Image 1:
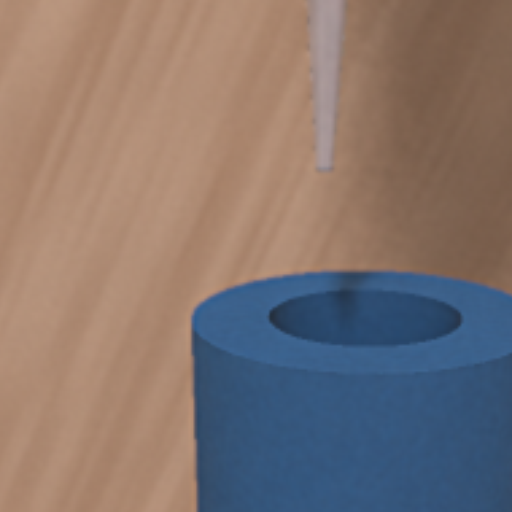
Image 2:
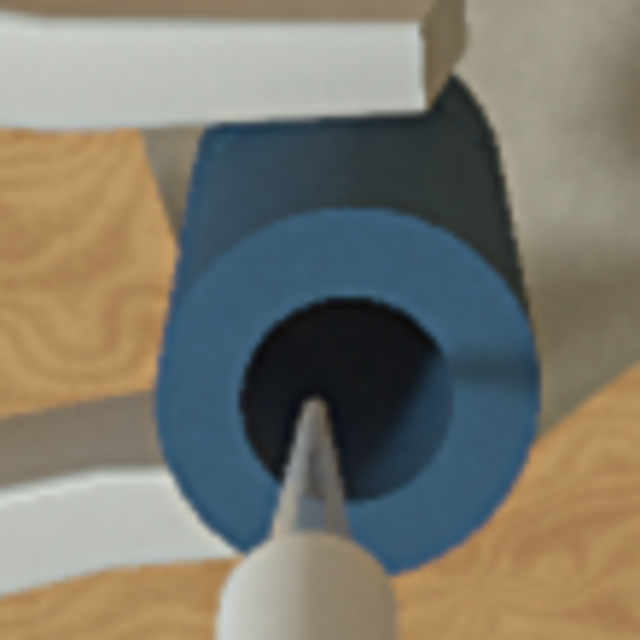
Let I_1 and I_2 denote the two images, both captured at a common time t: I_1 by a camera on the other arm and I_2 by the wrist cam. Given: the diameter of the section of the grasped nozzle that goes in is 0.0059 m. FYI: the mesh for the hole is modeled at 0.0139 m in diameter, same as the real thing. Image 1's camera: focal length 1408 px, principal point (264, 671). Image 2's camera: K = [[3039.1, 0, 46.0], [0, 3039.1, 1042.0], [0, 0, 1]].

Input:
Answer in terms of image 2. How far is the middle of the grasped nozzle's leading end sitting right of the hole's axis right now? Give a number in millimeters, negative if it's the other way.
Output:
-2.0

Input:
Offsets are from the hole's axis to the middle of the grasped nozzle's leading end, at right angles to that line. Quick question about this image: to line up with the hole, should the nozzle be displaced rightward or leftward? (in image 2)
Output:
It should be displaced rightward.

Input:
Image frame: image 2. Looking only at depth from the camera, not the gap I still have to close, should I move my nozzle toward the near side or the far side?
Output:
Toward the far side.

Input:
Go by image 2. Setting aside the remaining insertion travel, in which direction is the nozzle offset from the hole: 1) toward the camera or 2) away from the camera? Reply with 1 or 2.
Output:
1
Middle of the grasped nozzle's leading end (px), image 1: (324, 169)
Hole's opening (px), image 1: (365, 316)
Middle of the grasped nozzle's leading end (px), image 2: (314, 409)
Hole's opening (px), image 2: (346, 401)
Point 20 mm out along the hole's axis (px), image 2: (346, 507)
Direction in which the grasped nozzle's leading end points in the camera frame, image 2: [0.08, -0.49, 0.87]
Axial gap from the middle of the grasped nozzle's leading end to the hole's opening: 10.4 mm
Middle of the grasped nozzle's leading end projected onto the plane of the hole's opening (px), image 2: (316, 358)
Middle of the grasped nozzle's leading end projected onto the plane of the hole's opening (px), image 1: (321, 323)
